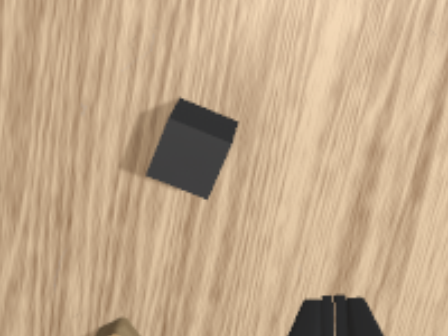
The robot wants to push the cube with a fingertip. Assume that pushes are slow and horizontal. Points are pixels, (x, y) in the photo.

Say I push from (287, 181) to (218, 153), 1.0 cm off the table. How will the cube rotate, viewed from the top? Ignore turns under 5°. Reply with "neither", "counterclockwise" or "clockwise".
neither
